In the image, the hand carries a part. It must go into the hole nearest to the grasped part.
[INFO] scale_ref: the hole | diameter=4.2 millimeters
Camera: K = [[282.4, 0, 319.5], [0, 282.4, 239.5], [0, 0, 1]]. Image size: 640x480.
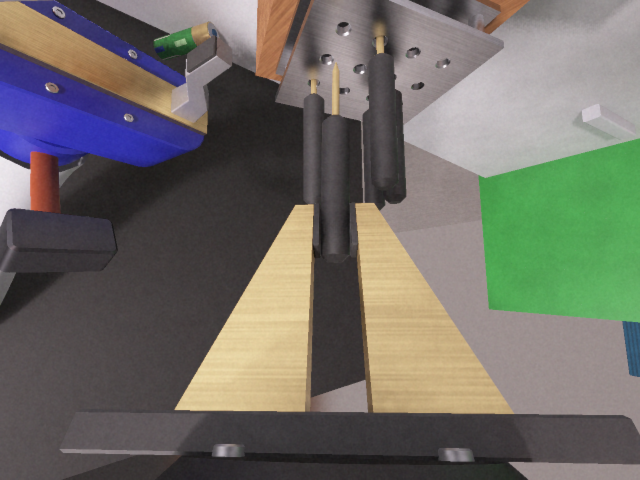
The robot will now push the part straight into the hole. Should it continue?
No. Shift the part 2.5 mm right and 2.2 mm towards the camera. Then push it straight in.
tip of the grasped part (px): x=336, y=62
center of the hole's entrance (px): x=343, y=29
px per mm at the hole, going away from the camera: 2.7
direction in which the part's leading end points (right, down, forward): [0.01, -0.99, 0.15]
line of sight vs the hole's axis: 46°
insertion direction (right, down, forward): [-0.01, -0.99, 0.12]
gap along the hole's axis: 9.5 mm
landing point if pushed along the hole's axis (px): x=335, y=35
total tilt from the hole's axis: 2°
